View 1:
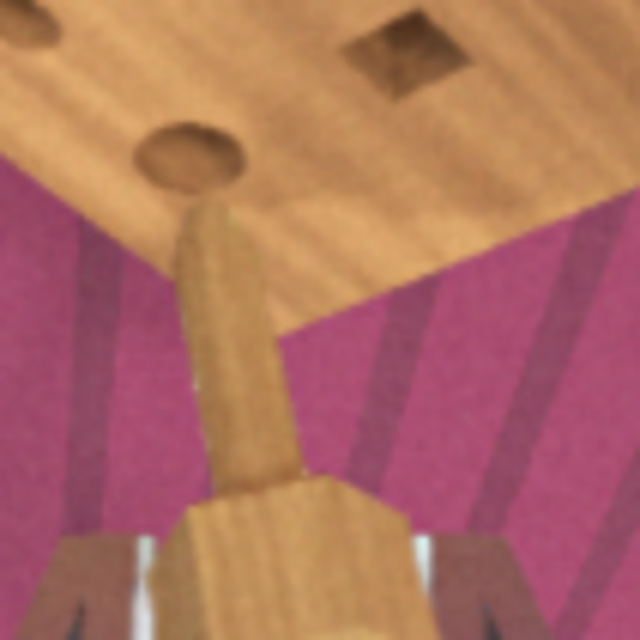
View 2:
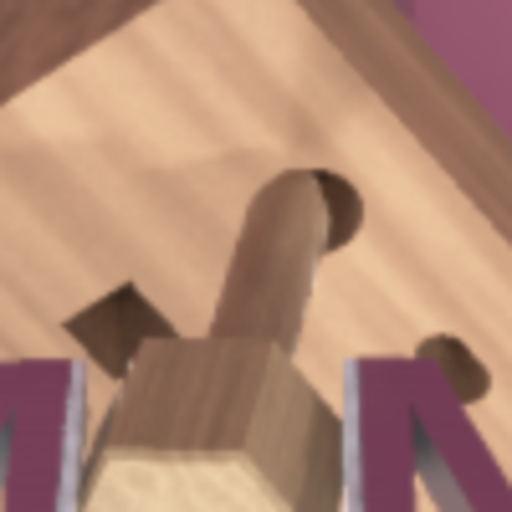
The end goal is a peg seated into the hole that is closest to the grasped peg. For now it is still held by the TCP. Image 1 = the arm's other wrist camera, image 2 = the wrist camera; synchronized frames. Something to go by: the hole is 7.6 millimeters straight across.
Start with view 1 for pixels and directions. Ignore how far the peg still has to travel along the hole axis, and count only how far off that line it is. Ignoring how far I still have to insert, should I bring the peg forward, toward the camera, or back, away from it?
I should bring it forward.
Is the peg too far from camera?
Yes
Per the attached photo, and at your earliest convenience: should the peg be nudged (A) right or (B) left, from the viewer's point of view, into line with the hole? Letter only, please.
B
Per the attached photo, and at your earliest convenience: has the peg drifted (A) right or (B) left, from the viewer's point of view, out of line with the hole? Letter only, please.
A
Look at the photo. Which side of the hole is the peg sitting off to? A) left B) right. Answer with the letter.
B
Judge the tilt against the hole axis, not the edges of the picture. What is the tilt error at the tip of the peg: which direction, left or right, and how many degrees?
Left, 11°
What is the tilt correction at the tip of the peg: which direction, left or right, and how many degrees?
Right, 11°
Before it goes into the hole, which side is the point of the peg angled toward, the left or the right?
It's angled toward the left.
